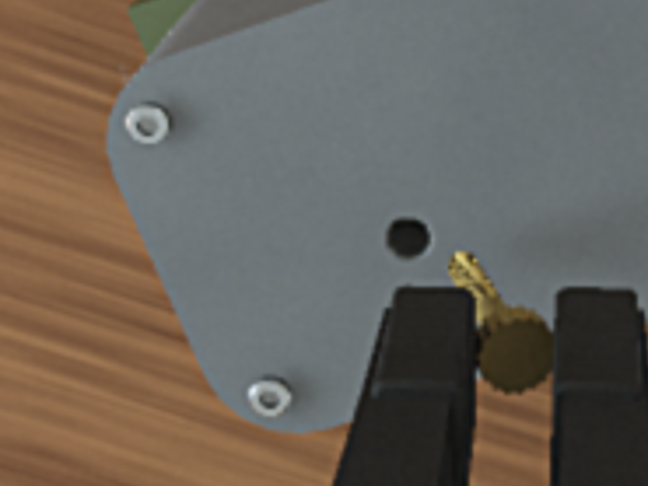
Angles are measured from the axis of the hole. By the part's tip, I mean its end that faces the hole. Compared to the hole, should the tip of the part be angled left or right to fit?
Right.

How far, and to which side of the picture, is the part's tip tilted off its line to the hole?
17° to the left

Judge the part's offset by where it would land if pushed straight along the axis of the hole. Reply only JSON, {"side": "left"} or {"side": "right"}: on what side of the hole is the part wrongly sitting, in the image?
{"side": "right"}

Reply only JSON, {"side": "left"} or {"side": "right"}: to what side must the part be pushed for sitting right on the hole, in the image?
{"side": "left"}

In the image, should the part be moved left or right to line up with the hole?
Left
